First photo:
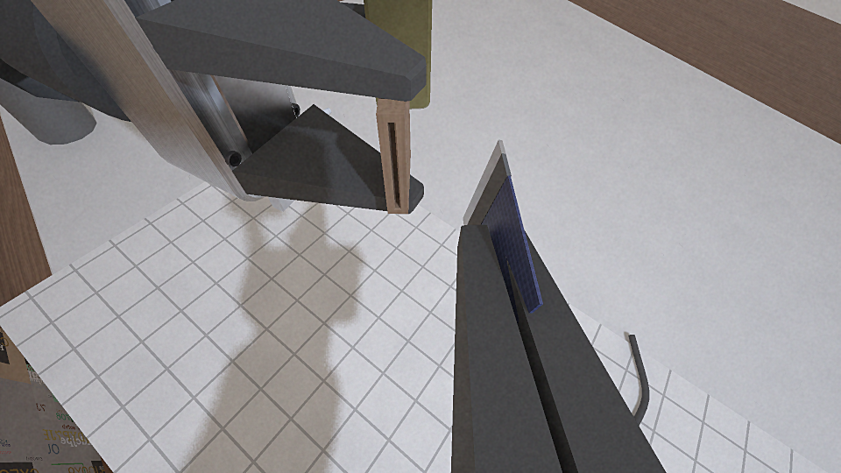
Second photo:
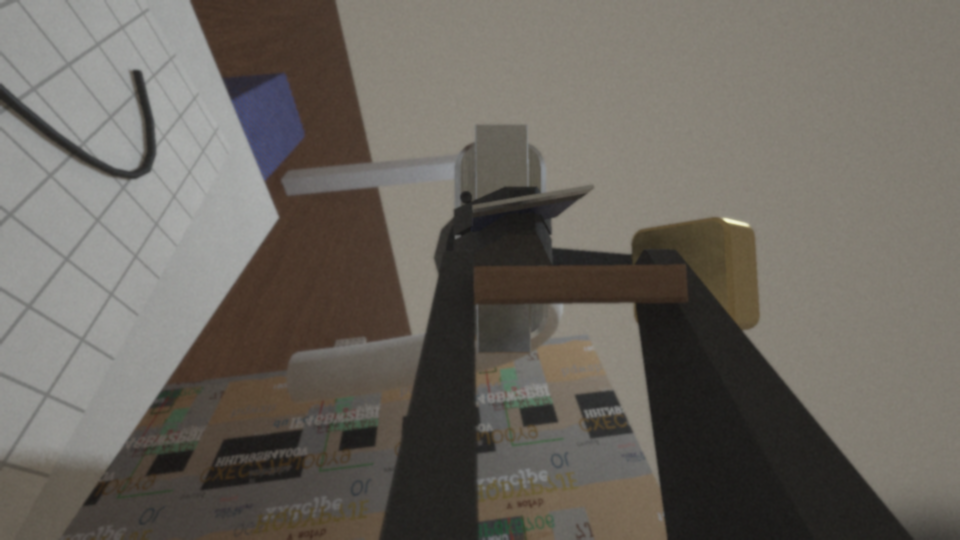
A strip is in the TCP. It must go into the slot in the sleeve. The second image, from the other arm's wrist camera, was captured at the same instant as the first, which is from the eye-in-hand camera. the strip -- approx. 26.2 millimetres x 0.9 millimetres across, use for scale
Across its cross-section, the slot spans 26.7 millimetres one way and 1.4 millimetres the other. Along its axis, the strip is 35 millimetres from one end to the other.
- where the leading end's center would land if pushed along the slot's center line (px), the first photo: [479, 180]
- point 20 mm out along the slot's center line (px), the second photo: [532, 293]
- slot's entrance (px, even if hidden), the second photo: [548, 290]
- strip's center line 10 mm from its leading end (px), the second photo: [526, 206]
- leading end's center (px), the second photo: [533, 196]
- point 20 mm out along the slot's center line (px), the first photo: [389, 244]
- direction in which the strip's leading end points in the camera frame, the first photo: [-0.03, -0.83, 0.56]

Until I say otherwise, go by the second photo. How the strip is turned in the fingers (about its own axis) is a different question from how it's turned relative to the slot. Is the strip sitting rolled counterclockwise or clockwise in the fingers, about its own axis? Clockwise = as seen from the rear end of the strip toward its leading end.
clockwise
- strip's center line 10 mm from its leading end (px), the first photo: [485, 218]
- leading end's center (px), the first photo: [479, 184]

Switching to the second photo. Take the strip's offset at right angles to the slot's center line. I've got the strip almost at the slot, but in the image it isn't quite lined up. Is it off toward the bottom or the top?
top

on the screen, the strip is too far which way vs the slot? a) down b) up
b
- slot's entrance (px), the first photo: [394, 172]
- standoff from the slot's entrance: 1 mm
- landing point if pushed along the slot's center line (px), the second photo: [534, 194]

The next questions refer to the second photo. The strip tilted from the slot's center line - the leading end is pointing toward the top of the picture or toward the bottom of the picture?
down

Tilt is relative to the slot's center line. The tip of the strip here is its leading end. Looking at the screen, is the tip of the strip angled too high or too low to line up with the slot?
Too low

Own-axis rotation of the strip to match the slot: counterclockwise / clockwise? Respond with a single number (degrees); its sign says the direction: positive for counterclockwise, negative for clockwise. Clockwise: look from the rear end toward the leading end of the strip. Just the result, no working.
10

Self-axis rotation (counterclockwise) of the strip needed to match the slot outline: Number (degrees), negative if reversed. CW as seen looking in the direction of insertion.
10
